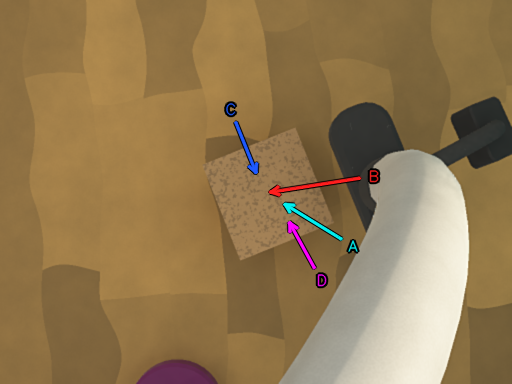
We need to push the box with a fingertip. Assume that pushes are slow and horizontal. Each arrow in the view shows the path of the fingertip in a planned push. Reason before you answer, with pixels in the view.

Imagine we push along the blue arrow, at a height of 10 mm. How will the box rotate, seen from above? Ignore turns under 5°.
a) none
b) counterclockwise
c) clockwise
Center of mass: (267, 195)
Path: (235, 122) to (255, 172)
Looking along the push, its line passes 1 mm right of the center of mass.
That leaves almost no lever to turn it.
Answer: a
